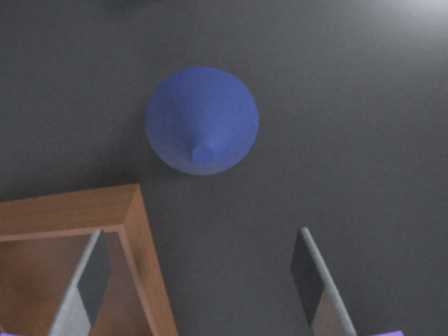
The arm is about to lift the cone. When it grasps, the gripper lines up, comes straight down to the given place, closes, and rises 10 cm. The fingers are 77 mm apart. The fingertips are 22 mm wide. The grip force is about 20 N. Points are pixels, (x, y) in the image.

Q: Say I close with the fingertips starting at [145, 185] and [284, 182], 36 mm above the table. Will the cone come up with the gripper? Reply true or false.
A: false
